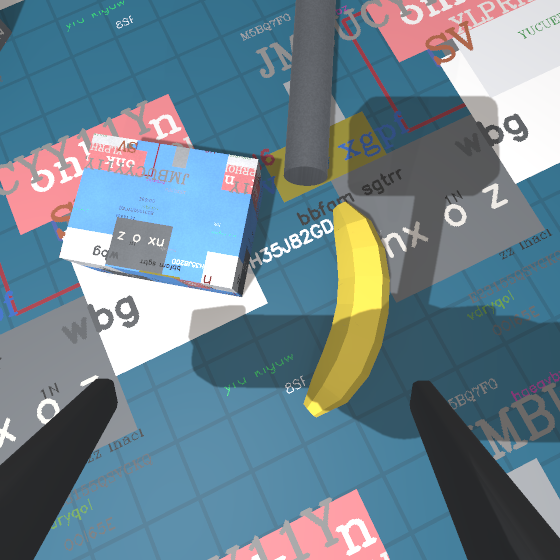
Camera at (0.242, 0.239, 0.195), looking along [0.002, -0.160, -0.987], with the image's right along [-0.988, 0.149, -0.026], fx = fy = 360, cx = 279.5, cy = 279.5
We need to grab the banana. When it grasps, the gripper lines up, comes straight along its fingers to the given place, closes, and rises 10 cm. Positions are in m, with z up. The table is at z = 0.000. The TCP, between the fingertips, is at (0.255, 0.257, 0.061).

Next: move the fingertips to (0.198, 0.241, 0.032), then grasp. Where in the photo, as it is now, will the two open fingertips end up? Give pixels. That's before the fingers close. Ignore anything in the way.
(266, 326) and (506, 327)

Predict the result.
The fingers miss it, and close on air.

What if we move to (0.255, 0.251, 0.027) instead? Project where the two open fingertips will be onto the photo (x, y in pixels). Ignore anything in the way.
(149, 368) and (383, 370)

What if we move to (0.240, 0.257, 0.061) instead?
(153, 386) and (450, 388)

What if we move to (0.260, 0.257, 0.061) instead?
(100, 394) and (394, 397)

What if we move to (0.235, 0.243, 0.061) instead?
(165, 345) and (456, 346)

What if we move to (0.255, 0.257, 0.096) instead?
(52, 412) and (456, 416)

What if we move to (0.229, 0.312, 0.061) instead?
(203, 545) and (522, 551)

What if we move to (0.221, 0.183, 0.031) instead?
(203, 214) and (428, 213)
